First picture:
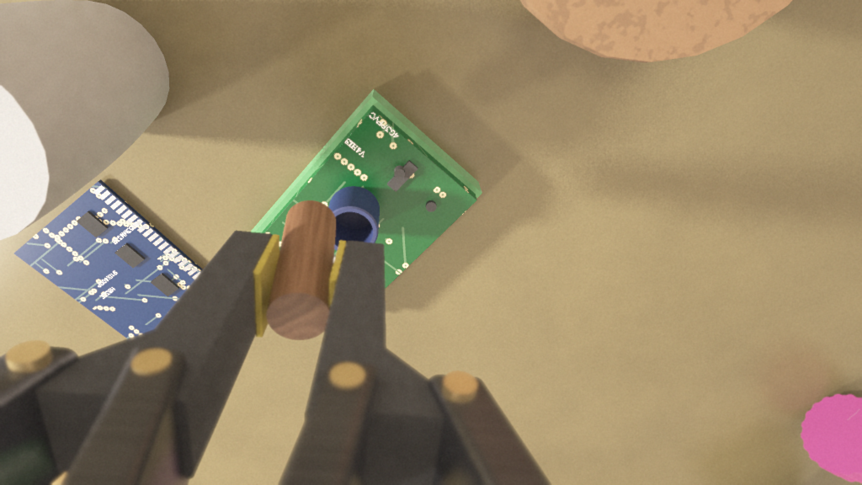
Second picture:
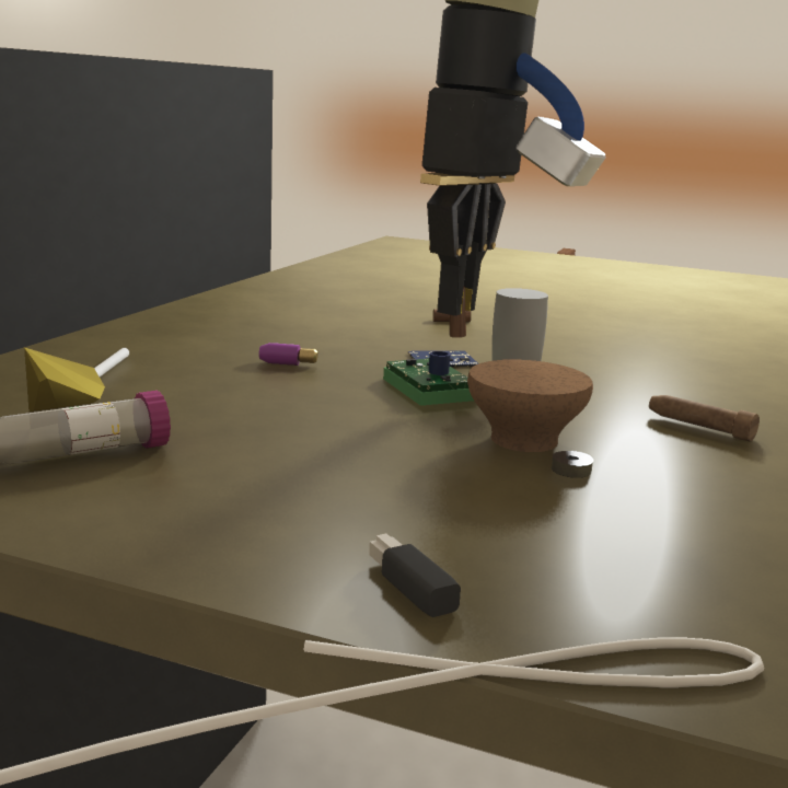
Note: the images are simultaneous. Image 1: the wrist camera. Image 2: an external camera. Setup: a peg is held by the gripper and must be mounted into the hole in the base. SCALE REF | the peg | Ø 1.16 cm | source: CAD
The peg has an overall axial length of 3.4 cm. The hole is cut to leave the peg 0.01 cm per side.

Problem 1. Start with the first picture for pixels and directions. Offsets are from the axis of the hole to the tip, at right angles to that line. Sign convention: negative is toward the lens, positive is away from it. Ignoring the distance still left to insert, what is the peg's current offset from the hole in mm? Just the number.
-7
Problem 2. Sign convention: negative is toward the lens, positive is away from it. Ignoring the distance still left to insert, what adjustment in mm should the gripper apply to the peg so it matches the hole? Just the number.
7
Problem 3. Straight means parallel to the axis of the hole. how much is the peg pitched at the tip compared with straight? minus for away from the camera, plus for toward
+3°
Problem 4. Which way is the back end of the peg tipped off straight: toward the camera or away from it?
The back end is tipped away from the camera.
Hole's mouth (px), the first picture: (350, 231)
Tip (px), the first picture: (311, 221)
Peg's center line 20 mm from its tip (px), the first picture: (304, 271)
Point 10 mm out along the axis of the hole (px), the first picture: (347, 250)
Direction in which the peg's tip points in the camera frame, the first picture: [-0.12, -0.55, 0.82]
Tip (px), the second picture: (457, 335)
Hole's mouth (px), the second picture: (440, 353)
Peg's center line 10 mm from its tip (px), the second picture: (457, 321)
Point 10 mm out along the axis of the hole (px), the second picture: (440, 339)
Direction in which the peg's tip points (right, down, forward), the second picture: [0.05, 0.95, 0.32]
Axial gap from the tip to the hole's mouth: 0.013 m
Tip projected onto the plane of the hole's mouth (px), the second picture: (456, 353)
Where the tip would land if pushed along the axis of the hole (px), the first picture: (318, 199)
